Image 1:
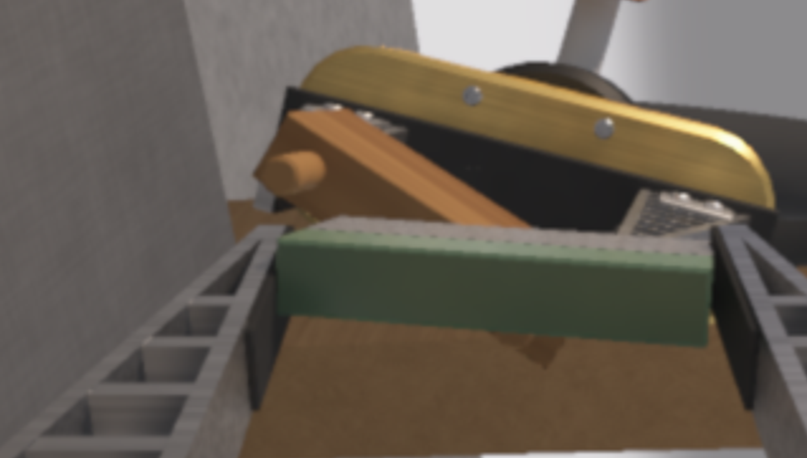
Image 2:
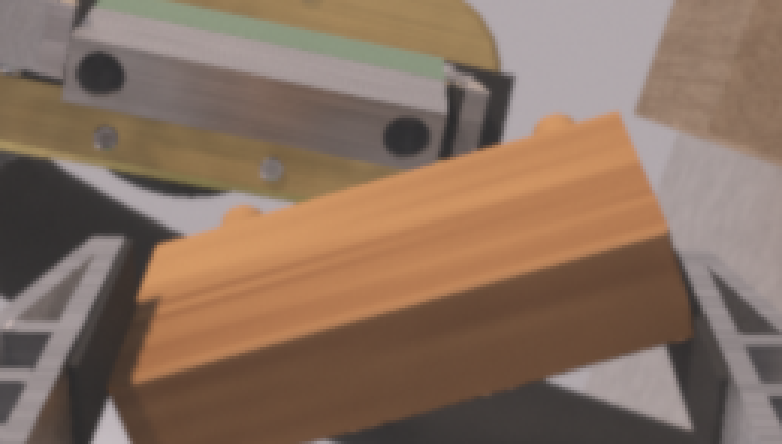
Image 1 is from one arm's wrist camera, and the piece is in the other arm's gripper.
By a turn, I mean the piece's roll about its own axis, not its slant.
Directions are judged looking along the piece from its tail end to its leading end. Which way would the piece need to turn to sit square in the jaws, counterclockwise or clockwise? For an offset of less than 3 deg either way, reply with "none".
Clockwise

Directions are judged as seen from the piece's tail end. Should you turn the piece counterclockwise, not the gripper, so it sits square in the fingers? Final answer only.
No

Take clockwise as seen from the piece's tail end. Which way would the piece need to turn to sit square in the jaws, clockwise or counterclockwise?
Clockwise

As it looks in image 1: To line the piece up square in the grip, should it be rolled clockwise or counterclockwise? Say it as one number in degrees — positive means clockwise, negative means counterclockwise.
-18.3
